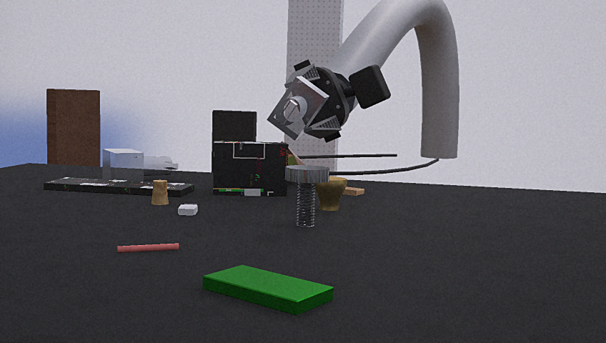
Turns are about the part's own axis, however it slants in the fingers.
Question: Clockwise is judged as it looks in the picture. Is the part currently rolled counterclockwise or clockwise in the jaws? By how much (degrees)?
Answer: 31.2 degrees counterclockwise
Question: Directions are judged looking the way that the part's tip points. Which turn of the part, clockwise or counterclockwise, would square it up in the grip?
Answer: counterclockwise
